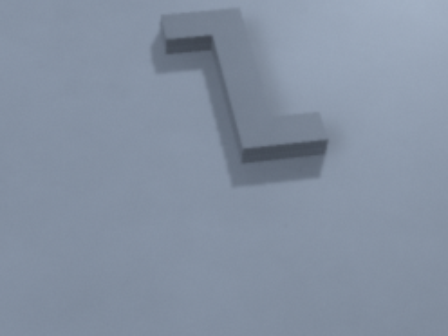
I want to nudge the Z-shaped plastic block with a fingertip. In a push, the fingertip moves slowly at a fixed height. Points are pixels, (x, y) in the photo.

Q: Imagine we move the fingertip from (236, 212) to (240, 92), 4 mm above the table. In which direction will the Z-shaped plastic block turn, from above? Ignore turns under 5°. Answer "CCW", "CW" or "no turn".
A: no turn
